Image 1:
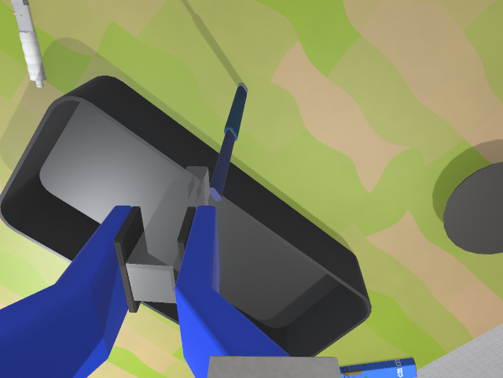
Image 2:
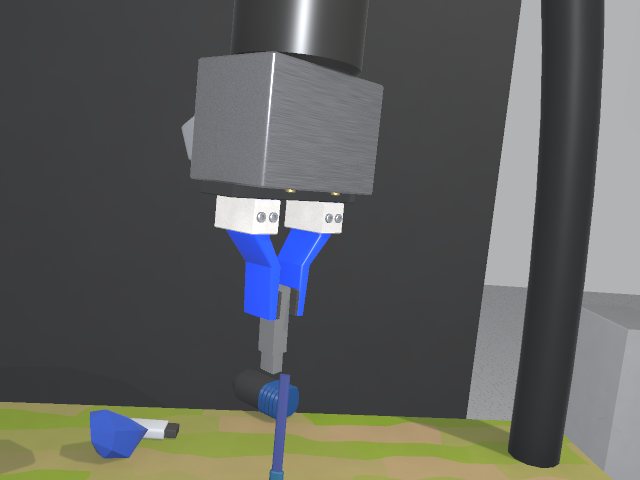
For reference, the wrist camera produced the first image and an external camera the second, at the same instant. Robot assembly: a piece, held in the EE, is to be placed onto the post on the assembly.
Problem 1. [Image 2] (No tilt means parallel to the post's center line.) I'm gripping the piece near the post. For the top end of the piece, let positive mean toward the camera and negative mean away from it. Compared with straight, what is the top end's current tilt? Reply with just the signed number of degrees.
3

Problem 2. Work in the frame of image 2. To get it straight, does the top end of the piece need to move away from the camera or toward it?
Away

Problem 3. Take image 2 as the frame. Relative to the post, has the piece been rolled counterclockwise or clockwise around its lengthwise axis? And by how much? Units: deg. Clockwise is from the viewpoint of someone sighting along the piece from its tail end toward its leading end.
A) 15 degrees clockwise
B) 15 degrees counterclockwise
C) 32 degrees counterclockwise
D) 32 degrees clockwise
D

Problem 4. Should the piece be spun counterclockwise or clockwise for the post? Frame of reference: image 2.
Counterclockwise

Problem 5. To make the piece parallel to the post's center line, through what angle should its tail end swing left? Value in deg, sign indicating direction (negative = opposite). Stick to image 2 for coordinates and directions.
-1

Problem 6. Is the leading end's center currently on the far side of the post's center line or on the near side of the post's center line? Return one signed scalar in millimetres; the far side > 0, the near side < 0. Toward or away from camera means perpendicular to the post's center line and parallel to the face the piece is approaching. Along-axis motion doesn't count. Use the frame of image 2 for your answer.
1
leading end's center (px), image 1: (198, 180)
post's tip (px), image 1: (214, 194)
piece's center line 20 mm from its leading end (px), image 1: (183, 213)
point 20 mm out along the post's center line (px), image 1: (206, 227)
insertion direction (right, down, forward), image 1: [0.05, -0.49, 0.87]
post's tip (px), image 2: (285, 375)
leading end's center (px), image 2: (271, 370)
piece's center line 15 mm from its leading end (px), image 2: (272, 344)
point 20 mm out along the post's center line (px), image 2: (288, 340)
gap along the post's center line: 2 mm
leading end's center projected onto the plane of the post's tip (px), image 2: (270, 373)
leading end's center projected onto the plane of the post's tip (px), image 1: (199, 177)
